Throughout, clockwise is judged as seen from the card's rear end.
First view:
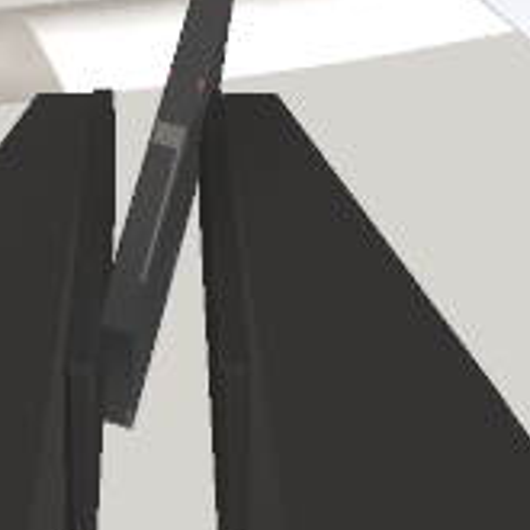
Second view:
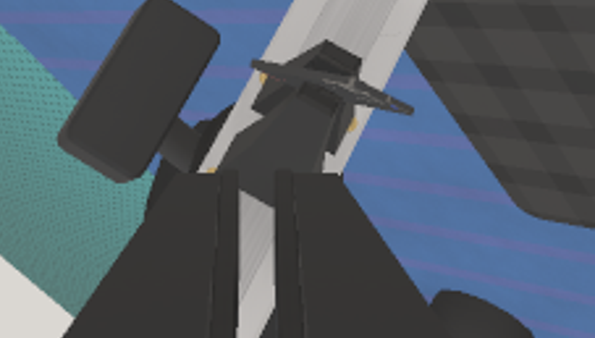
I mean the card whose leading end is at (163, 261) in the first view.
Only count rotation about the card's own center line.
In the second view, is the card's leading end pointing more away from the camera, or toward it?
toward

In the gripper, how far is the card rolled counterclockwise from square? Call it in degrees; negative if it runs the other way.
-16

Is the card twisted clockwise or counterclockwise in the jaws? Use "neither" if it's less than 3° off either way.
clockwise
